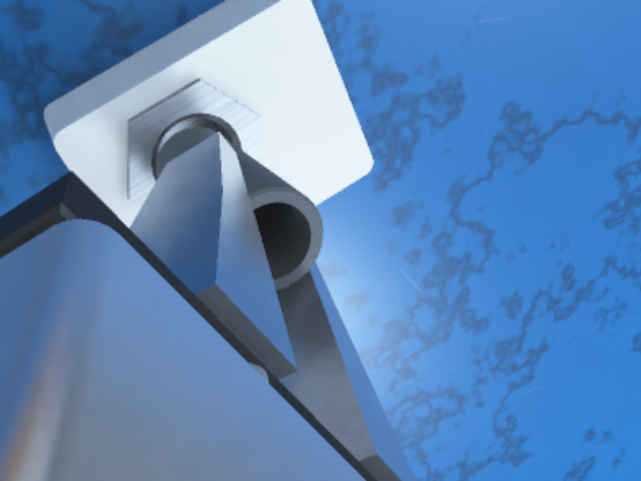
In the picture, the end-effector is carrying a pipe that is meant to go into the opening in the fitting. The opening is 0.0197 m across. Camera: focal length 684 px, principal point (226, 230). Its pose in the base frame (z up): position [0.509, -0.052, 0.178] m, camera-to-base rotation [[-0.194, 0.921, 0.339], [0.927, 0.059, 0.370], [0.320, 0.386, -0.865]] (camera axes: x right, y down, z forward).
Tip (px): (195, 166)
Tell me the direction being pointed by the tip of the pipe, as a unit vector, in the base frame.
[0.06, 0.04, -1.00]
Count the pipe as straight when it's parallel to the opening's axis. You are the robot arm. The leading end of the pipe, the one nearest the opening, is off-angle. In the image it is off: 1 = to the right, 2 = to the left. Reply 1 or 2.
1
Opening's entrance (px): (197, 159)
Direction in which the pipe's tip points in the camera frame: [-0.29, -0.33, 0.90]
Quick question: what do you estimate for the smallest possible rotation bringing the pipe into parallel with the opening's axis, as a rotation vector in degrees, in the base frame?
[-2, 3, 0]
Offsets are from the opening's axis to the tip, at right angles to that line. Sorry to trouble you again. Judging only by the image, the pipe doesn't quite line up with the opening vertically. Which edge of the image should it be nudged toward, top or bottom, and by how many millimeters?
Top, 1 mm
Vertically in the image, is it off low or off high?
Low
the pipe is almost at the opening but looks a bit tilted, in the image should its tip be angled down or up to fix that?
its tip should be angled up.
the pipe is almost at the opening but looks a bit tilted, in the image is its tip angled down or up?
its tip is angled down.
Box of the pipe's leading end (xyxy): [156, 127, 234, 205]
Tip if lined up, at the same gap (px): (200, 162)
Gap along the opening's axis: 2 mm
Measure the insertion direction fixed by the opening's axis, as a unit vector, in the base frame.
[0.00, 0.00, -1.00]
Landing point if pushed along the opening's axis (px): (193, 164)
